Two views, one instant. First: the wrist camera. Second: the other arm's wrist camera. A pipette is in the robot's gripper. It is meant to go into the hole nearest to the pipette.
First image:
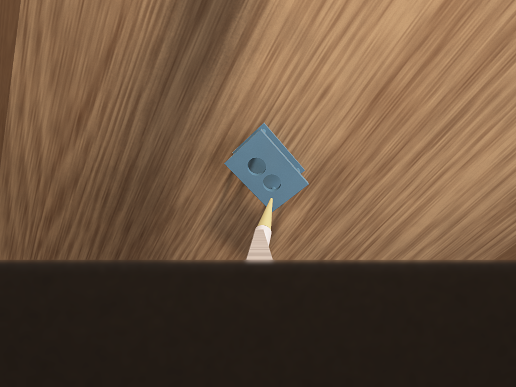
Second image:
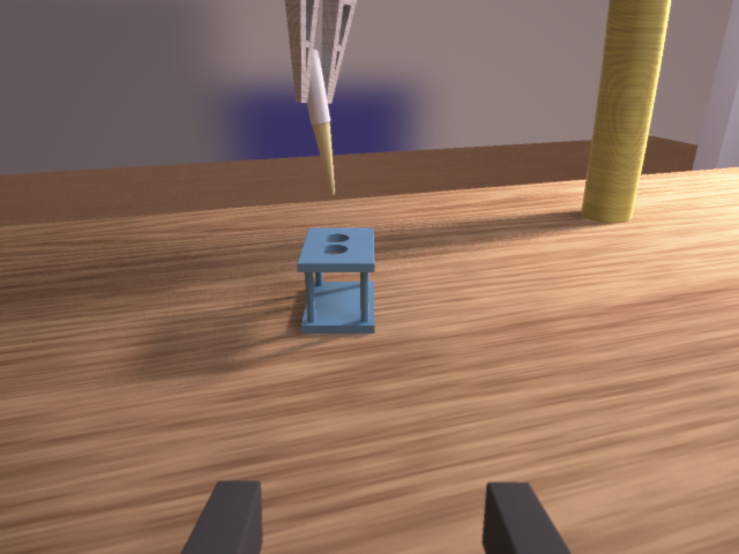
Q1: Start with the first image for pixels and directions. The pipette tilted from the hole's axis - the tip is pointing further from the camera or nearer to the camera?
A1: nearer
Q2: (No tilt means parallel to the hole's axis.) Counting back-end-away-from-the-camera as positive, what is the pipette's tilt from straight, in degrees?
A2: 6.2 degrees
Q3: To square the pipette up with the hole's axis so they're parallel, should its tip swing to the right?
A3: no
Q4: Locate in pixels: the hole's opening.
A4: (271, 183)
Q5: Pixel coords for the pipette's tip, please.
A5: (271, 199)
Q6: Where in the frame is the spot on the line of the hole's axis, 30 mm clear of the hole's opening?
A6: (270, 197)
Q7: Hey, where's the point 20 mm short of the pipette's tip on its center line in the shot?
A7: (267, 214)
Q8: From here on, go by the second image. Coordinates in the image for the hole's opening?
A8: (334, 249)
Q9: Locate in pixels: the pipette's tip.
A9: (333, 194)
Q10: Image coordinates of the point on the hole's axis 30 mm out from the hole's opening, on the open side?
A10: (332, 198)
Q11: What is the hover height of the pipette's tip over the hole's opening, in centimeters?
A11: 3.26
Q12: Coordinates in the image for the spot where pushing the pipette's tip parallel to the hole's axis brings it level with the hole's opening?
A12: (335, 249)
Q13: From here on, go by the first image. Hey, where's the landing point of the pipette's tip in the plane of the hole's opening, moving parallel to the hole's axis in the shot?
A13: (272, 183)
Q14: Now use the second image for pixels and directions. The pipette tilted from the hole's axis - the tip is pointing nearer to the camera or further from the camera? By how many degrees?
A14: 0.2° further
